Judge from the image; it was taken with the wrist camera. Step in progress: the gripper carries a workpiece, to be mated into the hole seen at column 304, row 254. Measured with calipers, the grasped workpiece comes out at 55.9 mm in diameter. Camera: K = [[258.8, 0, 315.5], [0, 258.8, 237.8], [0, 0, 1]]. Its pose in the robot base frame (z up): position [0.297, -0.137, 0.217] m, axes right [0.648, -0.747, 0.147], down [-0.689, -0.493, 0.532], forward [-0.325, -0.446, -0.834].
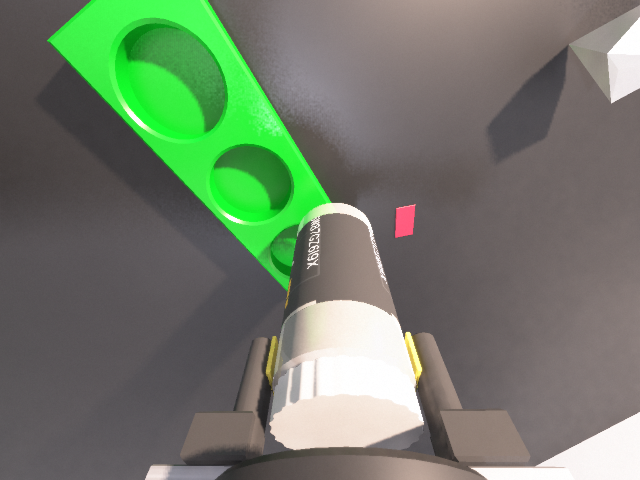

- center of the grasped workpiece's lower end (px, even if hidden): [334, 235]
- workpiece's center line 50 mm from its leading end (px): [336, 280]
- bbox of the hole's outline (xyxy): [270, 225, 336, 279]
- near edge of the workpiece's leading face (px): [327, 204]
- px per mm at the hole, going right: 1.2
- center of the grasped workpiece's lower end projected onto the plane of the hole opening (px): [329, 223]

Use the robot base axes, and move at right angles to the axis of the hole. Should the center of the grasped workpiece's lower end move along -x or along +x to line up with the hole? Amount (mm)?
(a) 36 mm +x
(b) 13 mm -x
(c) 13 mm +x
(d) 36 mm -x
d

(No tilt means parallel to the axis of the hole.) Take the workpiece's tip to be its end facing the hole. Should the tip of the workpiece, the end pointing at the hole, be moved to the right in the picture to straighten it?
No

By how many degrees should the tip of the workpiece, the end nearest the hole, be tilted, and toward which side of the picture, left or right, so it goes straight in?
10° to the left

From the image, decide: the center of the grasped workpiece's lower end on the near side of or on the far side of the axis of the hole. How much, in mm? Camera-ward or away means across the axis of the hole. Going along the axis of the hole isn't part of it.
near side, 23 mm

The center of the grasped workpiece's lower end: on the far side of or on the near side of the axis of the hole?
near side

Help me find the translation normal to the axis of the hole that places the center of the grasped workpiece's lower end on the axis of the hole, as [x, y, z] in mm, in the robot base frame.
[-35.8, -2.2, 0.0]

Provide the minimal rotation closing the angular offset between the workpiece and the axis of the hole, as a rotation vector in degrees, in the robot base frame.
[7, 7, 0]
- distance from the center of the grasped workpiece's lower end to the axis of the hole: 36 mm
